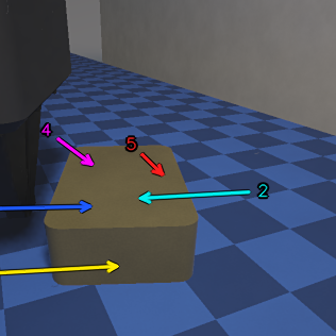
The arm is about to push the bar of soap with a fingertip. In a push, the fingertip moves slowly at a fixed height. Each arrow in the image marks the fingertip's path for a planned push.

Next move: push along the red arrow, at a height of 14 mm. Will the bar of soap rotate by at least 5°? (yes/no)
yes
